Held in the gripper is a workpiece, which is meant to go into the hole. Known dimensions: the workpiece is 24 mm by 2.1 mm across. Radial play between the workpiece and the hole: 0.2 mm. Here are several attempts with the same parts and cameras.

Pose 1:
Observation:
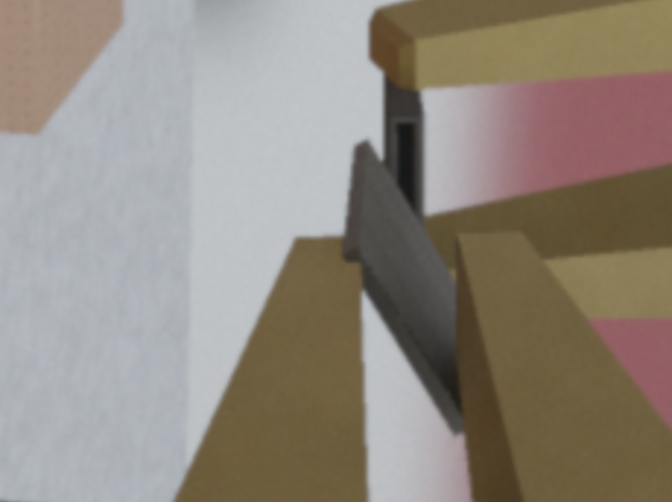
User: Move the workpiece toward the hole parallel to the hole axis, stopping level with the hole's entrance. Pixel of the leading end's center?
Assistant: (405, 188)

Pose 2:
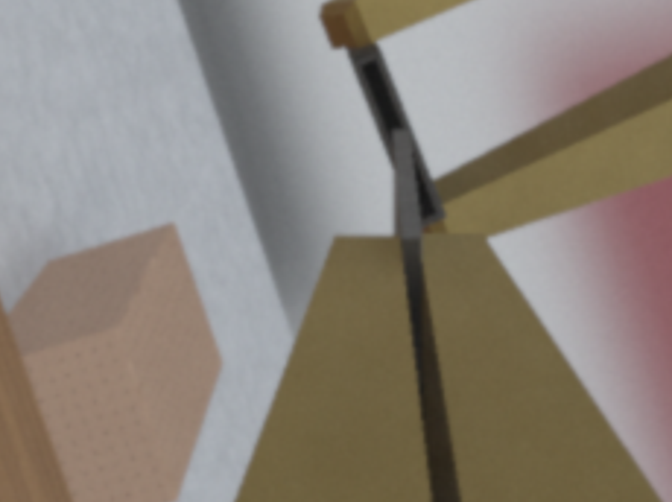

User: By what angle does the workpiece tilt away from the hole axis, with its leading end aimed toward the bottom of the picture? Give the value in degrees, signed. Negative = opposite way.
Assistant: -11

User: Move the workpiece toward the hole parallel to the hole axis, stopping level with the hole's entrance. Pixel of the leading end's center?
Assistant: (384, 173)
